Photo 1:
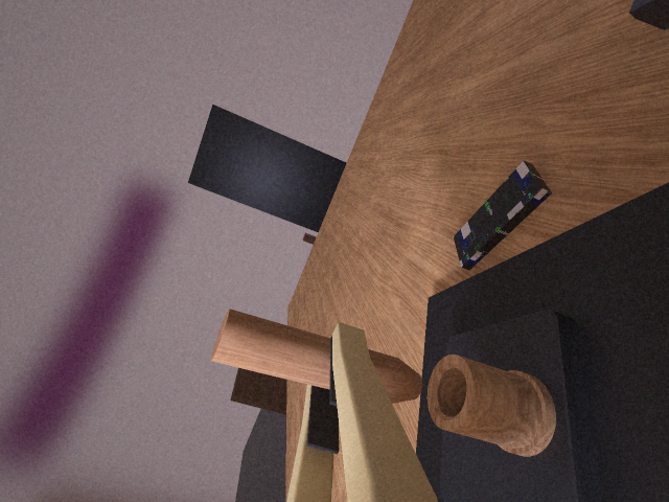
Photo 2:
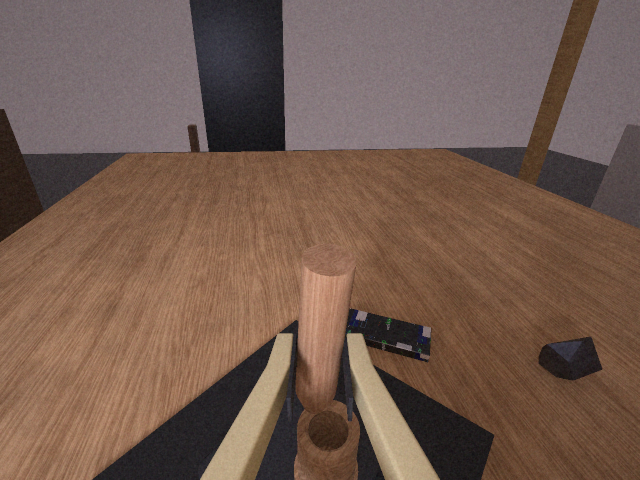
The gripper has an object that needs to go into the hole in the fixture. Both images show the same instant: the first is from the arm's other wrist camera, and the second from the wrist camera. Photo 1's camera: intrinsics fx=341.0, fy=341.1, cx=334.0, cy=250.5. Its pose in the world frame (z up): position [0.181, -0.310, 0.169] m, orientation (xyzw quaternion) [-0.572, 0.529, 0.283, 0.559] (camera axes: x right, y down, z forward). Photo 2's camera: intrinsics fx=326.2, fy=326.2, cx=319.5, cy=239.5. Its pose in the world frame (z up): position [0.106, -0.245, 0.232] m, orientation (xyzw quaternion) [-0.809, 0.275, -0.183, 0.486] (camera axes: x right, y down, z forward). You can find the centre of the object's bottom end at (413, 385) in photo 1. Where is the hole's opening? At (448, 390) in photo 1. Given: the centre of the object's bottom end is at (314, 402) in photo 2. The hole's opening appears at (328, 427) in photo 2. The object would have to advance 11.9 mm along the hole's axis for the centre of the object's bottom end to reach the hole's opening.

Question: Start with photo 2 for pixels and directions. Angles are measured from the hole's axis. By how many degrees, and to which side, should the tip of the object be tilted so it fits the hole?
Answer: 3° to the right
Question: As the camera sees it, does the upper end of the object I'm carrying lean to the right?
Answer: Yes
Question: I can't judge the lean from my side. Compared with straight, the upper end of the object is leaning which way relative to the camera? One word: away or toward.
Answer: toward
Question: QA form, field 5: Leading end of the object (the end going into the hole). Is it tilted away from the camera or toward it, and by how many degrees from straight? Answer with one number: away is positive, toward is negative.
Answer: 5°
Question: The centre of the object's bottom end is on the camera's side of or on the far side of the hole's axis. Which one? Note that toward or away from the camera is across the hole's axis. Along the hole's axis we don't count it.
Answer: Far side
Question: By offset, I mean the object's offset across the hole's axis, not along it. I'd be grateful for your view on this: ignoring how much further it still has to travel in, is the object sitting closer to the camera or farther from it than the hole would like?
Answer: farther
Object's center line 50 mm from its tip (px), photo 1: (317, 360)
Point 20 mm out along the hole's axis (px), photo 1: (409, 379)
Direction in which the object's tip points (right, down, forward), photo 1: [0.89, 0.34, 0.31]
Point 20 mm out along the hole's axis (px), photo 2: (330, 402)
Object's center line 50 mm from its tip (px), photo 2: (321, 336)
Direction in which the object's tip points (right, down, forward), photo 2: [-0.07, 0.84, 0.53]
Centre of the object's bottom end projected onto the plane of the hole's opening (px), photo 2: (313, 416)
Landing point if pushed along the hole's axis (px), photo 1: (435, 392)
